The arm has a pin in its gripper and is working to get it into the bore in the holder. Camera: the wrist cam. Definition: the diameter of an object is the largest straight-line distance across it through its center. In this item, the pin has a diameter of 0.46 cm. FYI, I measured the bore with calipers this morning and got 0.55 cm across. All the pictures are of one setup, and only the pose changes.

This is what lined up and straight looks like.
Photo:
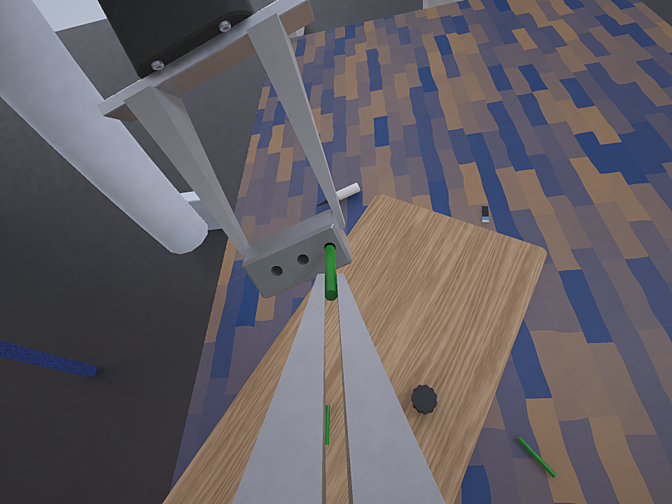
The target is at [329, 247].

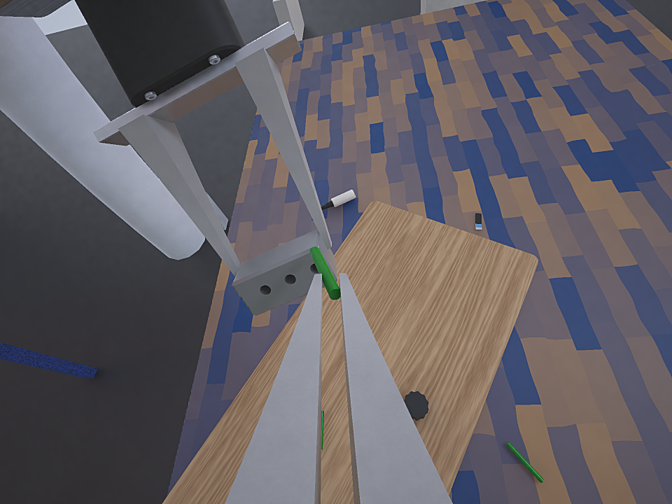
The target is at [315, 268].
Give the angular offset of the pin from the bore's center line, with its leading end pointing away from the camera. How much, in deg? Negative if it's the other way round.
2
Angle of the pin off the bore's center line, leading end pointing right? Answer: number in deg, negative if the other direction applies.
-13
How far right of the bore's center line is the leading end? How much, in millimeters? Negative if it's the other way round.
-1.0
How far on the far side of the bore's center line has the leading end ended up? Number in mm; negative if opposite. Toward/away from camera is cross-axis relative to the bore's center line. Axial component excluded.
-11.5

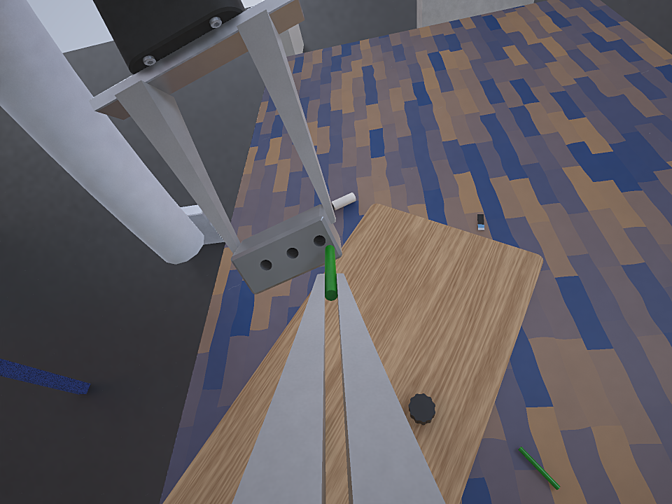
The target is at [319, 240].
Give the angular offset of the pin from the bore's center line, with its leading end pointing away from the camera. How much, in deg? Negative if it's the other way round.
-3
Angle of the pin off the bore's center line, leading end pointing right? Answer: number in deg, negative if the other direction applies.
0
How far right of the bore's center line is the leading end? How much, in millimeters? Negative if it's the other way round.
4.7
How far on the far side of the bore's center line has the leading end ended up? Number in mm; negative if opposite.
3.5

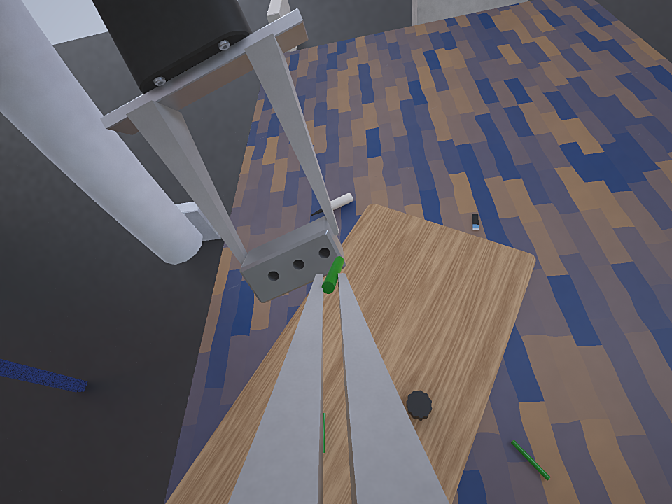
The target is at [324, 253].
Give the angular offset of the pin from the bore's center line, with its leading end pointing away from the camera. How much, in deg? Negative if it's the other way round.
12
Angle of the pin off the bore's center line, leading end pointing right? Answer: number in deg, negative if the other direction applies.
9
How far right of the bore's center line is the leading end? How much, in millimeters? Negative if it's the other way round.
6.7
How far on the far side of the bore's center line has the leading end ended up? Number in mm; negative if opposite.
1.4

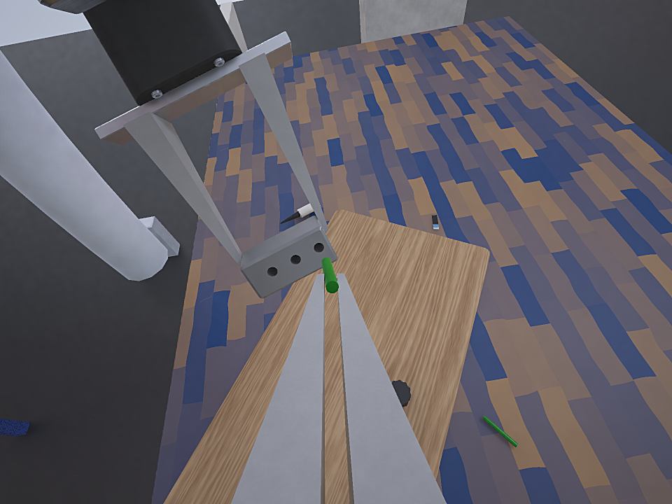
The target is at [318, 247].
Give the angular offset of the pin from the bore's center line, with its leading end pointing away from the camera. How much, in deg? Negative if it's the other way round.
12
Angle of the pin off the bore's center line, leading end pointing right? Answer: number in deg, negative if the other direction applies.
2
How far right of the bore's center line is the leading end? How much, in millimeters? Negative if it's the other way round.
0.8
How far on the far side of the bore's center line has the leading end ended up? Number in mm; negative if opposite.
-1.7

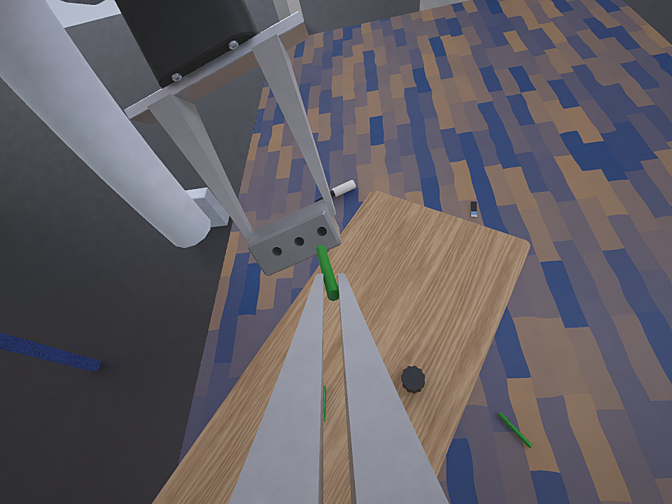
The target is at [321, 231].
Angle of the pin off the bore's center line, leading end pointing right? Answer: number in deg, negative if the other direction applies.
-7
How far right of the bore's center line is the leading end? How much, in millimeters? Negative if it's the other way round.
-0.2
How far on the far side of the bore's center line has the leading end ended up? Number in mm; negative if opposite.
-3.4

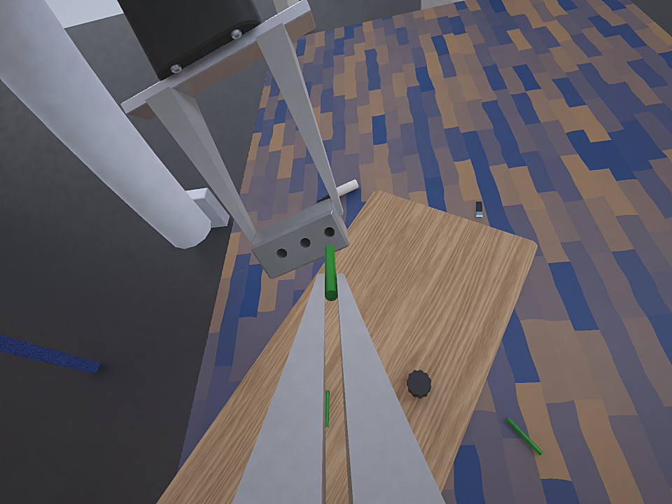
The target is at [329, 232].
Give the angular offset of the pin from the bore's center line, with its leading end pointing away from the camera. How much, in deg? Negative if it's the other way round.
0
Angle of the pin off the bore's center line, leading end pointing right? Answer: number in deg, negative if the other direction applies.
0
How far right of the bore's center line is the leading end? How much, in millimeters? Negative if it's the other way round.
-0.2
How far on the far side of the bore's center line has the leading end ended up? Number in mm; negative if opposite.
-0.2

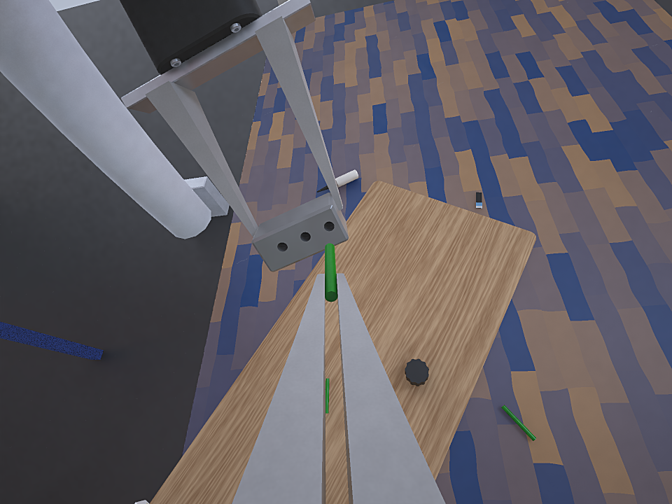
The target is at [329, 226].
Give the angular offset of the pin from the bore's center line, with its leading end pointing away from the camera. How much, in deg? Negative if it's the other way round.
0
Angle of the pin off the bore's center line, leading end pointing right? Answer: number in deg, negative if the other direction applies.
0
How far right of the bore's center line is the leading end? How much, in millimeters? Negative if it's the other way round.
0.0
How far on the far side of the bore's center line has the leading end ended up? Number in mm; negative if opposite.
-0.1
